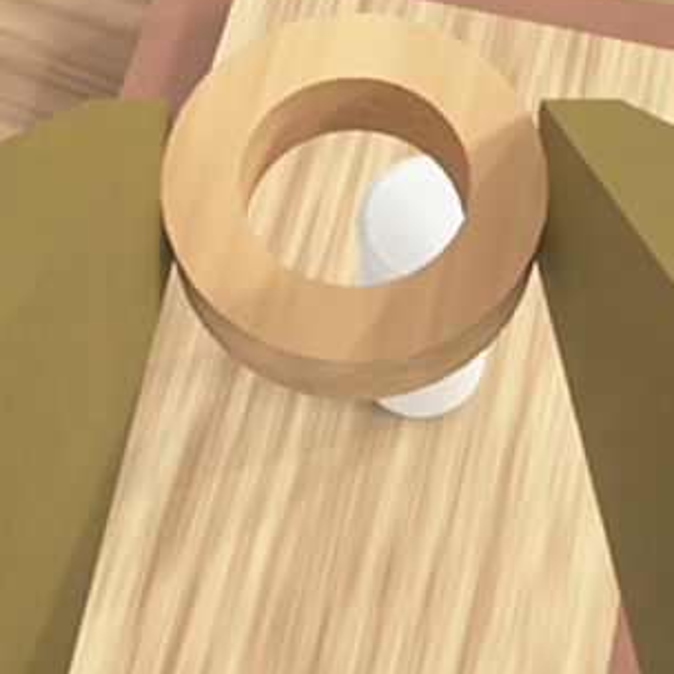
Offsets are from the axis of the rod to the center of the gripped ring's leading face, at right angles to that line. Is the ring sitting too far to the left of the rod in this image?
Yes

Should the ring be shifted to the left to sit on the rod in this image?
No

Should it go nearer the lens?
No

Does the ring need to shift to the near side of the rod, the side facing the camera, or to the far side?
far

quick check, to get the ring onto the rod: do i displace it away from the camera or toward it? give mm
away from the camera, 8 mm
